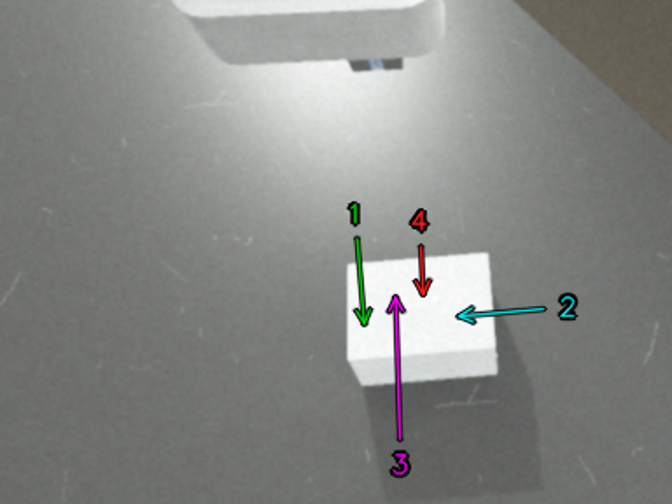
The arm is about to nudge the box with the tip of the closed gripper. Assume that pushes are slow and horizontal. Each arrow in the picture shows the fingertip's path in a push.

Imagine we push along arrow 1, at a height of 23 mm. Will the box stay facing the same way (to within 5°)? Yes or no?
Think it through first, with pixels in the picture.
The push goes from (357, 238) to (364, 323).
In the picture, it goes mostly down.
The center of mass is at (423, 320).
The push's line passes left of the center of mass.
Pushing down, left of the center of mass, turns it counterclockwise.
Answer: No
